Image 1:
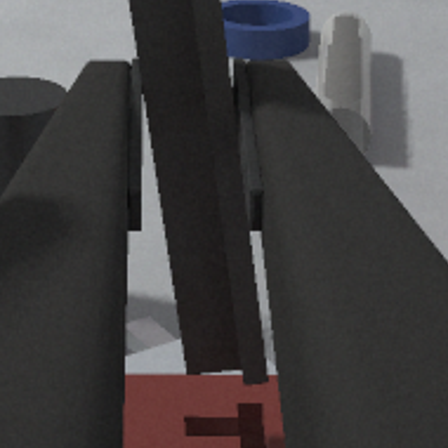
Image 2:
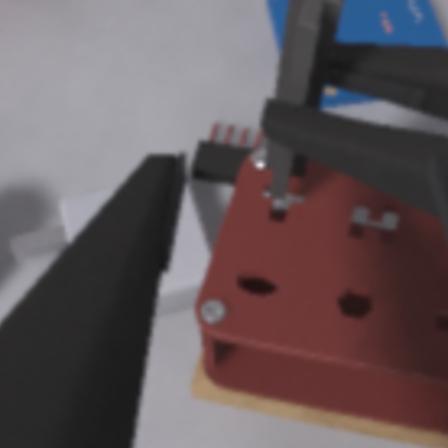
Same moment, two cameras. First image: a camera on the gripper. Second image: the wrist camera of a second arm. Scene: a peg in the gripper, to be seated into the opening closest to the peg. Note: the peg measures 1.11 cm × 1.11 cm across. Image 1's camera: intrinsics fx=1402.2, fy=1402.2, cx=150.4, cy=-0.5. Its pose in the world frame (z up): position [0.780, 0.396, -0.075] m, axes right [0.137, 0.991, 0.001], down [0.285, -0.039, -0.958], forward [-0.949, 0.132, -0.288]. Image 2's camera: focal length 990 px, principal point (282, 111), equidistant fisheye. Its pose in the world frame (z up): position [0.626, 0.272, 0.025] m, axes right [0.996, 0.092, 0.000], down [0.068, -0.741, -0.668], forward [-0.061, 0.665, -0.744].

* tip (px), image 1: (226, 364)
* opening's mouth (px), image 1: (225, 426)
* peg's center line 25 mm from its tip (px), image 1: (204, 211)
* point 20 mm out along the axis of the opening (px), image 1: (227, 298)
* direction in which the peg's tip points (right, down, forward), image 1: [0.13, 0.91, 0.40]
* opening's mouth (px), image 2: (280, 204)
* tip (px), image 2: (281, 182)
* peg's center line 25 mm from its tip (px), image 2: (290, 131)
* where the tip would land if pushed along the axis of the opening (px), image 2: (281, 204)
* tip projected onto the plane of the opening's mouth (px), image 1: (225, 426)
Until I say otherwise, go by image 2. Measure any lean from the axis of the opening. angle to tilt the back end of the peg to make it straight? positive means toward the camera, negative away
-9°
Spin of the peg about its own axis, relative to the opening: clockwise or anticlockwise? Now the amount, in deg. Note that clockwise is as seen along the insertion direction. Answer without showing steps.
0°
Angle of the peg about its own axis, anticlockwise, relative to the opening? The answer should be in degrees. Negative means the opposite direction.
0
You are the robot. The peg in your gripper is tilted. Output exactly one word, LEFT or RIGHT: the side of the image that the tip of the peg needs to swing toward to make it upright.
RIGHT
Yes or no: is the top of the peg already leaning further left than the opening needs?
no
